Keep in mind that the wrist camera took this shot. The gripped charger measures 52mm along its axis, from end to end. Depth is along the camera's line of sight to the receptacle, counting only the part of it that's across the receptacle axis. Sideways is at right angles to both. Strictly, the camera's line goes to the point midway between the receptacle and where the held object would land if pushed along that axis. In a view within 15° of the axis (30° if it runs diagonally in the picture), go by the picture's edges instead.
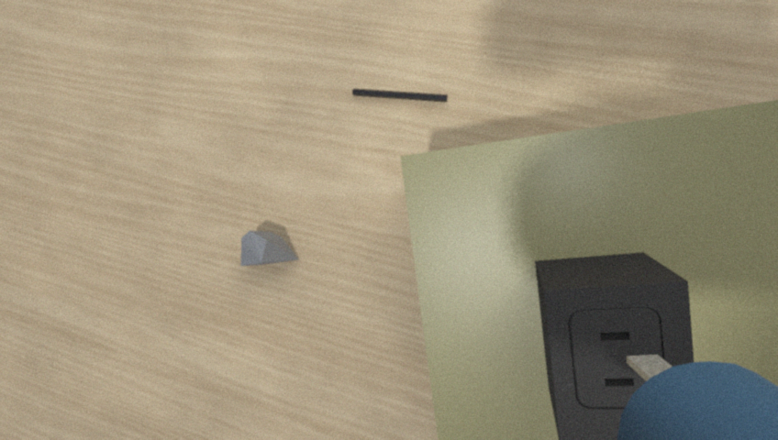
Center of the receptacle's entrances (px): (617, 359)
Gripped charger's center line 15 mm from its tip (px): (684, 429)
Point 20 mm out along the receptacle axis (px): (638, 397)
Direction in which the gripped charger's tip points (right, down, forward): [0.03, -0.15, 0.99]
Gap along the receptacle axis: 24 mm
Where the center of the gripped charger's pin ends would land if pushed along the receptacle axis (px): (614, 342)
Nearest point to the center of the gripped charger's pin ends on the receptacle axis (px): (643, 406)

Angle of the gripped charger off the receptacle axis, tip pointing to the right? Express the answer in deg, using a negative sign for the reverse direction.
-10

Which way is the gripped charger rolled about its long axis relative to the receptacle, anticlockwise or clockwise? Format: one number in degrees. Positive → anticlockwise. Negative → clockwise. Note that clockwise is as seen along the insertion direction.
-4

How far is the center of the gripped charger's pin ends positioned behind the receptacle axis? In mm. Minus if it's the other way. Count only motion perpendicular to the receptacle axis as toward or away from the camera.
-4

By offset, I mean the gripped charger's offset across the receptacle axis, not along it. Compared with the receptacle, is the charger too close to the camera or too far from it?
Too close

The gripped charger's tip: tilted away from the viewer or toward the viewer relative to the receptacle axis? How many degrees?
Toward, 8°

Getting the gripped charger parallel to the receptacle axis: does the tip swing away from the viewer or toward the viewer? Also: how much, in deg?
Away, 8°
